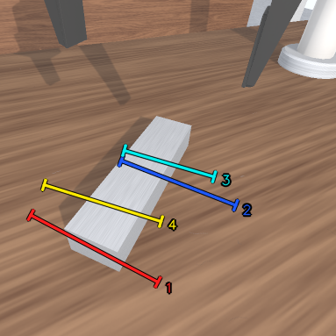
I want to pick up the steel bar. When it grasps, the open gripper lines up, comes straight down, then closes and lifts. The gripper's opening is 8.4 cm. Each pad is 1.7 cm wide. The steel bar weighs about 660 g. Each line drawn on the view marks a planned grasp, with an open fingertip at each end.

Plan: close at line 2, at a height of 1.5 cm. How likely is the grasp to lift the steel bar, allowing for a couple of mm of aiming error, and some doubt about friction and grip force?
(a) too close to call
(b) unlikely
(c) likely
c
